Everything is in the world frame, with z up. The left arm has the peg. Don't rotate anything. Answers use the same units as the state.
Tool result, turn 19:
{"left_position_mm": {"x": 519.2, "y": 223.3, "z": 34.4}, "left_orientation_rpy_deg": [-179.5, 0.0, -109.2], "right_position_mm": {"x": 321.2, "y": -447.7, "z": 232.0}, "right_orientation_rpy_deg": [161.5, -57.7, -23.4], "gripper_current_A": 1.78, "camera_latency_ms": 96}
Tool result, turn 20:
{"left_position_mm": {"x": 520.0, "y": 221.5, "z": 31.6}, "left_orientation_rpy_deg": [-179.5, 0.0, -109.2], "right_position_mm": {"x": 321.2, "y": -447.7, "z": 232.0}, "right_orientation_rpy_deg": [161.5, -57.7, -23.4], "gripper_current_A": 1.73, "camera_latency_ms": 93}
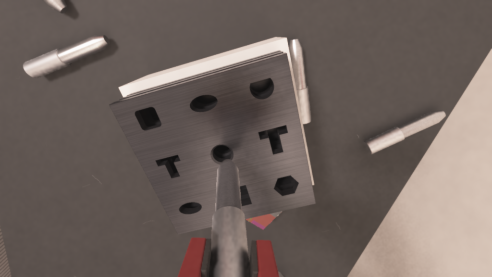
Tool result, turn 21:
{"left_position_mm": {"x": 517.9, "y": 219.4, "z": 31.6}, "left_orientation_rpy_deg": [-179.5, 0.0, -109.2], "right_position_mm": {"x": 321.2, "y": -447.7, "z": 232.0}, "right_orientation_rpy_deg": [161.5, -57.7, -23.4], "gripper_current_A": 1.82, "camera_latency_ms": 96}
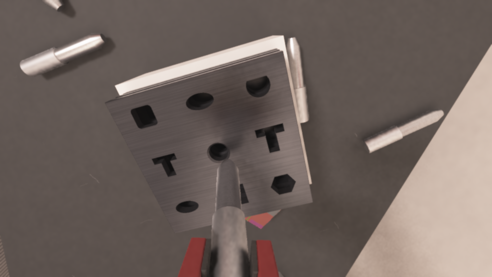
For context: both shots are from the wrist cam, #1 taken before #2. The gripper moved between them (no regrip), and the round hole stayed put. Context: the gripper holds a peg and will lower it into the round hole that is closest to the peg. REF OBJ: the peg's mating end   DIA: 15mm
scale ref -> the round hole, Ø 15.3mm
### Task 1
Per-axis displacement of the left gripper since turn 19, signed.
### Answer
{"x": -1.3, "y": -3.9, "z": -2.8}
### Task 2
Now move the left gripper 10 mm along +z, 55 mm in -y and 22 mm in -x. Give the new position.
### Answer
{"x": 495.9, "y": 164.4, "z": 41.6}
